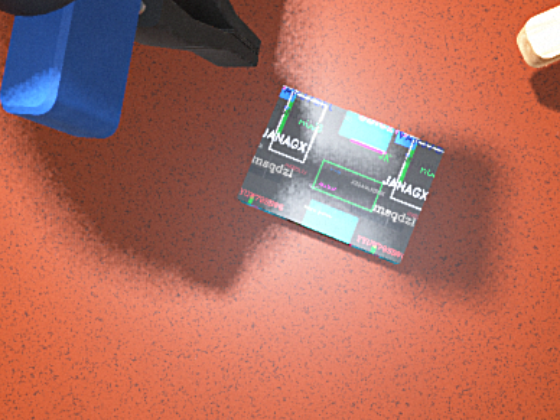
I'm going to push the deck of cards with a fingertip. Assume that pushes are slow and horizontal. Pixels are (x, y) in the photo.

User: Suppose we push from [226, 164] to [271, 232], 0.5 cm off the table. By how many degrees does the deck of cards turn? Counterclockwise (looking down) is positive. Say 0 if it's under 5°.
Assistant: 32
